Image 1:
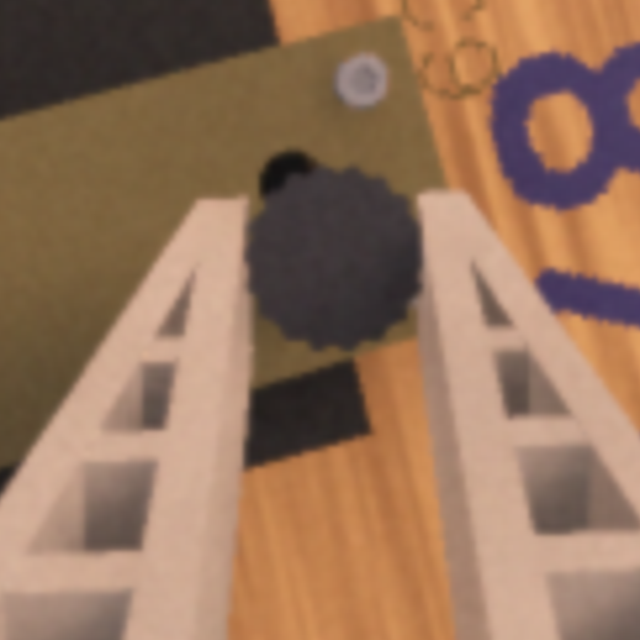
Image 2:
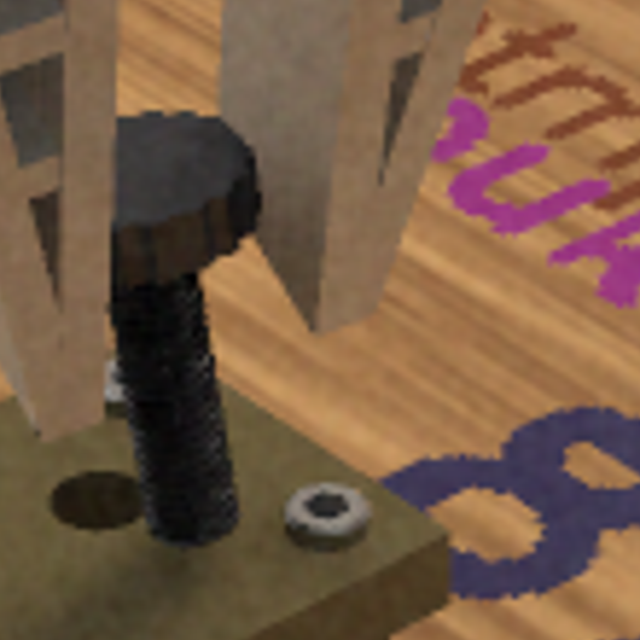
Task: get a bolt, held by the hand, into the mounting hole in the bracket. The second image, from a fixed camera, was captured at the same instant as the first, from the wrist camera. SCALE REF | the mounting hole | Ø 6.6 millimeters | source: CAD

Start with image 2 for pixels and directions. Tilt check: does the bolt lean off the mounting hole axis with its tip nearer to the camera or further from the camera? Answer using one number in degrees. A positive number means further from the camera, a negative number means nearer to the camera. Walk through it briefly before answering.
Tip at (194, 523)
20 mm back along its center line: (146, 248)
If it were straight, that would be at (186, 254)
The difference has a component of 9.9 px further from the camera
At about 9.03 px/mm, that's 9.9 / 9.03 = 1.1 mm
Its rear end leans asin(1.1 / 20) = 3° that way, so its tip points nearer to the camera
So: -3

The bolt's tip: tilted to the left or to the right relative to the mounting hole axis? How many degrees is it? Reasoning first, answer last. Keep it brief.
Tip at (194, 523)
20 mm back along its center line: (146, 248)
If it were straight, that would be at (186, 254)
The difference has a component of 39.6 px to the left
At about 16.83 px/mm, that's 39.6 / 16.83 = 2.4 mm
Its rear end leans asin(2.4 / 20) = 7° that way, so its tip points to the right
So: Right, 7°

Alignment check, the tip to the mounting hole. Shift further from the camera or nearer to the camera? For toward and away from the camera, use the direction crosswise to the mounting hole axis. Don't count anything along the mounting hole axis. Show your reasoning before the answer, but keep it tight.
Tip at (194, 523), mounting hole at (99, 500)
Gap along the axis ≈ 2.2 mm
Pushed straight in, it lands at (194, 551)
Its miss has a component of 54.8 px nearer to the camera
Scale that way ≈ 9.32 px/mm
Offset = 54.8 / 9.32 = 5.9 mm
So: Further
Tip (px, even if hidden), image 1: (329, 267)
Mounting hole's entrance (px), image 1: (292, 184)
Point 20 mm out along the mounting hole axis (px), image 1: (313, 187)
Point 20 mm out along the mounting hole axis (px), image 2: (87, 236)
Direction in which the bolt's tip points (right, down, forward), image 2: [0.21, 0.81, 0.54]
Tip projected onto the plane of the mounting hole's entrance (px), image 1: (326, 265)

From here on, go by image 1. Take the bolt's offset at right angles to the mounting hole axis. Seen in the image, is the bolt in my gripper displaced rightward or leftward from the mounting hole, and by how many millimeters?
Rightward, 3.3 mm

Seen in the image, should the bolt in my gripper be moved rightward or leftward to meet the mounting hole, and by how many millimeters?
Leftward, 3.3 mm

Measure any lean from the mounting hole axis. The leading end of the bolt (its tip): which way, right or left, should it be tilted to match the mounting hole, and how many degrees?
Left, 5°

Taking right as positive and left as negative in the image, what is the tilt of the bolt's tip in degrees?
5°
